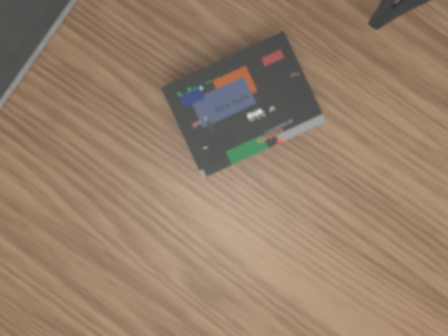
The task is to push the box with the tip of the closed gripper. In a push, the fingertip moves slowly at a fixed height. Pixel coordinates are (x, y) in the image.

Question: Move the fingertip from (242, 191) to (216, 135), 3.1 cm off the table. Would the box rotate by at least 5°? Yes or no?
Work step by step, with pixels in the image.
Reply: In the image, it goes mostly up.
The center of mass is at (241, 105).
The push's line passes left of the center of mass.
Pushing up, left of the center of mass, turns it clockwise.
Answer: Yes
